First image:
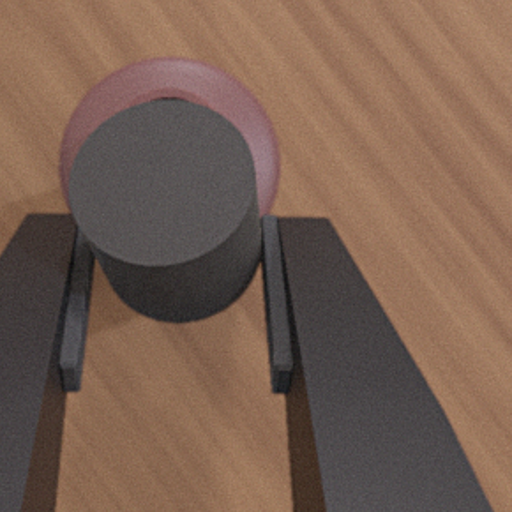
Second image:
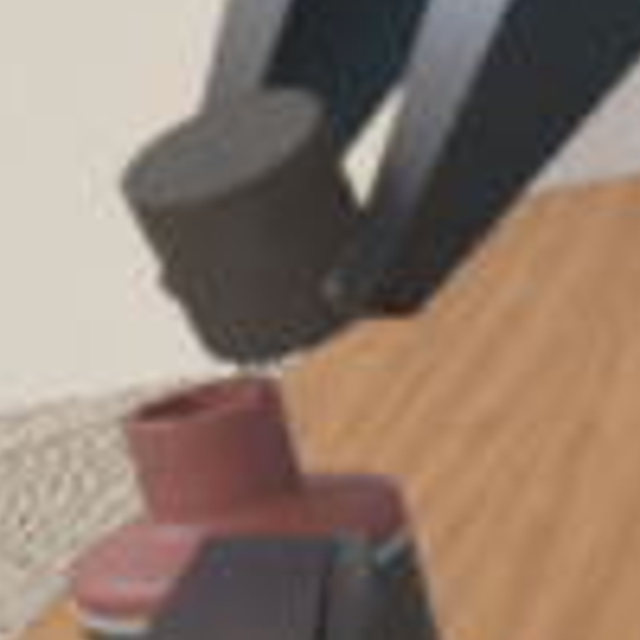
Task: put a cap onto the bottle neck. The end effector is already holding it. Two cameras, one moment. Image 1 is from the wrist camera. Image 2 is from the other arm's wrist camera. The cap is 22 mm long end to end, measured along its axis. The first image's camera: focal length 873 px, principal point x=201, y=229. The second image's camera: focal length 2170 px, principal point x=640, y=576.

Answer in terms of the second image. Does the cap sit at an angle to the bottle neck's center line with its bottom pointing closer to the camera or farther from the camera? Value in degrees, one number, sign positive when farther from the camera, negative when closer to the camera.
+16

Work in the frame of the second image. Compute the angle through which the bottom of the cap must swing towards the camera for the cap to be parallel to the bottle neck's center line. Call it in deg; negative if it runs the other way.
+16

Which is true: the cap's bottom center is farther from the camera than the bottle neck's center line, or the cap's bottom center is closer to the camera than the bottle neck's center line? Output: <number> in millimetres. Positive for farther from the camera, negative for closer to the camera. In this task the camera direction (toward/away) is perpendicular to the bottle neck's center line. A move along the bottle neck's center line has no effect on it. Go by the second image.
+11.6

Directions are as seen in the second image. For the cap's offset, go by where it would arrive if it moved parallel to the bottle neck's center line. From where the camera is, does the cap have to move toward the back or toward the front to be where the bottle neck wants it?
front

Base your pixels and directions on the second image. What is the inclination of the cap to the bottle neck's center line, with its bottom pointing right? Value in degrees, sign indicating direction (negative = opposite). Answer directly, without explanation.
+10

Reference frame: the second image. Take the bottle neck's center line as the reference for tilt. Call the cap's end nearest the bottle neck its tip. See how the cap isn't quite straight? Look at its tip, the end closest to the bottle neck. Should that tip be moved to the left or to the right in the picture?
Left
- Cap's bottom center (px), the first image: x=181, y=248
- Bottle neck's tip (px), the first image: x=169, y=142
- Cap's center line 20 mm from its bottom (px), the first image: x=163, y=186
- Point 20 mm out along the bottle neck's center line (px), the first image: x=168, y=109
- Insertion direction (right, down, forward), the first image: [-0.03, 0.13, 0.99]
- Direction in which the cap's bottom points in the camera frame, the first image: [0.10, 0.43, 0.90]
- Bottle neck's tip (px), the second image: x=198, y=399
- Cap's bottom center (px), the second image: x=295, y=306
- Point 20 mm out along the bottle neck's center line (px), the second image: x=150, y=229
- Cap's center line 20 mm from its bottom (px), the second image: x=226, y=162
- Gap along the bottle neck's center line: 5.7 mm
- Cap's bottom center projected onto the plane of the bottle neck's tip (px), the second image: x=307, y=351
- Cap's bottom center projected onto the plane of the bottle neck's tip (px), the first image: x=181, y=252
